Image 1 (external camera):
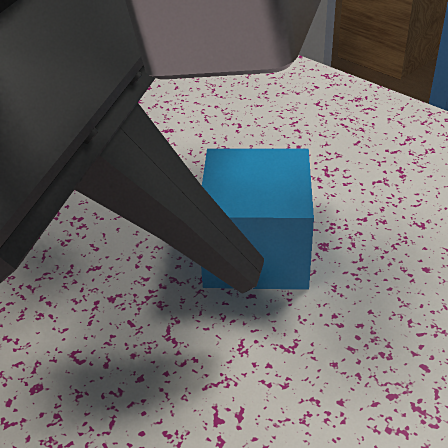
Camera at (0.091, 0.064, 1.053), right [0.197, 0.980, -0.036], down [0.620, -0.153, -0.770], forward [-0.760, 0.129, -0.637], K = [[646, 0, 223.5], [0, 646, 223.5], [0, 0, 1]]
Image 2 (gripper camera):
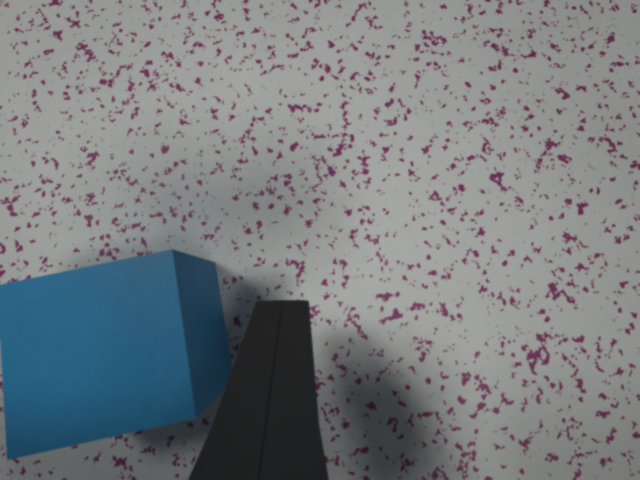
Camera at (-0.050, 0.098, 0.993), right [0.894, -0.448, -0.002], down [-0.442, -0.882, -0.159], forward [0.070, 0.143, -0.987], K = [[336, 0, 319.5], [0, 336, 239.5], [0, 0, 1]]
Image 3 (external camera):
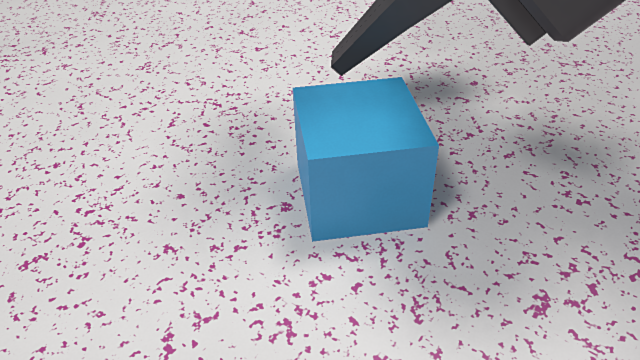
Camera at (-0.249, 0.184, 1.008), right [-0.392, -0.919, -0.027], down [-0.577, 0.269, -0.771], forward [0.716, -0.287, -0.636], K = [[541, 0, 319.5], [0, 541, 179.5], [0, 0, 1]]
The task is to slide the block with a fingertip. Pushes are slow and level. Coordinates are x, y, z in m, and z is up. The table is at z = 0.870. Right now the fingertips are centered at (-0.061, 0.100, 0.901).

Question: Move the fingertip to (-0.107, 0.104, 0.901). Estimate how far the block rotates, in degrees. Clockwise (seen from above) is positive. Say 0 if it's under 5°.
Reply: 34

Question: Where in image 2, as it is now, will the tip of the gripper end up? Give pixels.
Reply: (115, 372)

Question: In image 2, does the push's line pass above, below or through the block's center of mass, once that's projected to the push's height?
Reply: Below it

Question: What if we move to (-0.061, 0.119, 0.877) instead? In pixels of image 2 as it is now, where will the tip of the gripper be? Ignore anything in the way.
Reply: (267, 253)

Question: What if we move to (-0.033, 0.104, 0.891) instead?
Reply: (361, 251)

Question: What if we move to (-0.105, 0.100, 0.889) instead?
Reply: (152, 373)

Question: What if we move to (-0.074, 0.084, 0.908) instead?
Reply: (257, 395)

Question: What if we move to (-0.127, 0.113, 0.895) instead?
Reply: (50, 369)
